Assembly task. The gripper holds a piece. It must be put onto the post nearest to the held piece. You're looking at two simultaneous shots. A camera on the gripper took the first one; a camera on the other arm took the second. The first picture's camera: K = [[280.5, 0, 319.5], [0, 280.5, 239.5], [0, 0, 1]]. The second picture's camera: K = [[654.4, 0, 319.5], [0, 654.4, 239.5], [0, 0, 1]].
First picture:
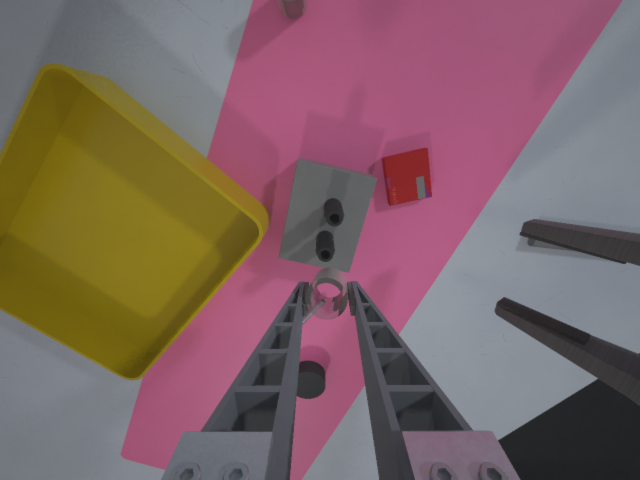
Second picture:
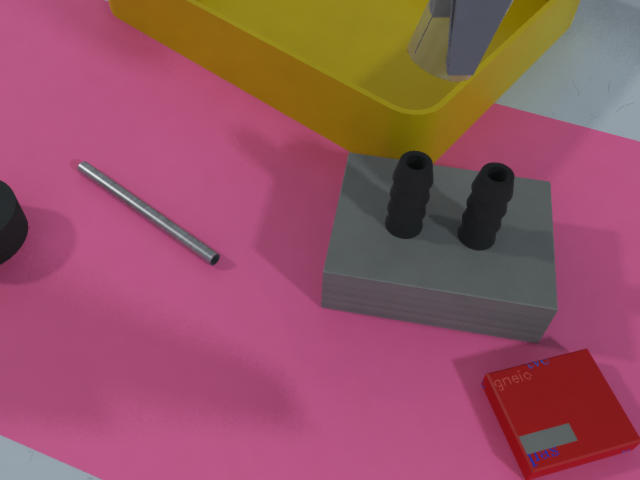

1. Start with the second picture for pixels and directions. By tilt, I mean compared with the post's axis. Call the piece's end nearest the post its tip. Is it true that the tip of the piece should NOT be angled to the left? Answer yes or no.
yes
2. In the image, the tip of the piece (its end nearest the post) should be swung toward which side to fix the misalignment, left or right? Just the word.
right
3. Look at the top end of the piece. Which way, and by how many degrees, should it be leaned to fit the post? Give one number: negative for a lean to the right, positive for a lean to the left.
+15°
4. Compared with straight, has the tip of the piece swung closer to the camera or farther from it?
closer
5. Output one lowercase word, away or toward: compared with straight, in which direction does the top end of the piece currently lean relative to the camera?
away
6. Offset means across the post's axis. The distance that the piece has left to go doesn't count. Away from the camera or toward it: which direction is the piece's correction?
Away from the camera.
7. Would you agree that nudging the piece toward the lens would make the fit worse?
Yes
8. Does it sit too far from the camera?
No.
